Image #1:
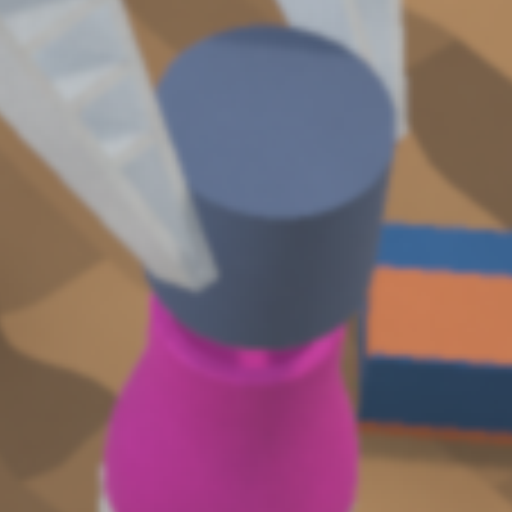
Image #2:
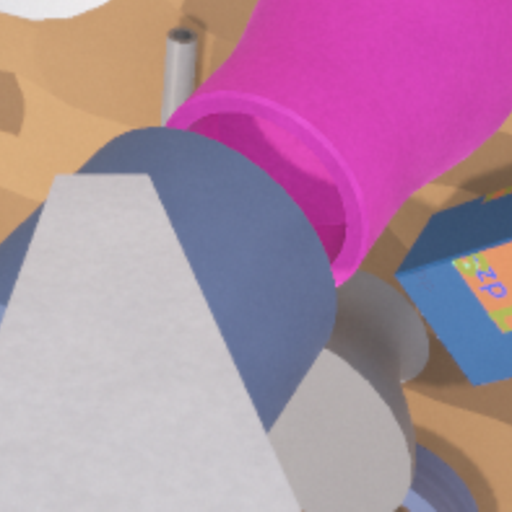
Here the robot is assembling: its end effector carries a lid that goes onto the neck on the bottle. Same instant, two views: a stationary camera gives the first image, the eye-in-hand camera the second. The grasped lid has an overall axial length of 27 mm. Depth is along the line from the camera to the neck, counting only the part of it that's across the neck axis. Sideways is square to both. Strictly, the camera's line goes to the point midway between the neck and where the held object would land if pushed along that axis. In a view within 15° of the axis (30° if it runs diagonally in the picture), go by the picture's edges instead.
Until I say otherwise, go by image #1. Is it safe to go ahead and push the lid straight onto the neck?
Yes. It's lined up and straight, so guide it straight on.
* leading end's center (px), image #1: (257,256)
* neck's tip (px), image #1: (248,300)
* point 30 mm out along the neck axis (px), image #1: (265,155)
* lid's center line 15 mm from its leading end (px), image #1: (266,182)
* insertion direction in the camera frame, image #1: [0.07, 0.62, 0.78]
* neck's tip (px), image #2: (256,196)
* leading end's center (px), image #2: (202,251)
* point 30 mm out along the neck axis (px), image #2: (93,389)
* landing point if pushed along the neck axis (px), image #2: (251,194)
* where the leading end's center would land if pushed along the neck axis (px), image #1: (252,303)
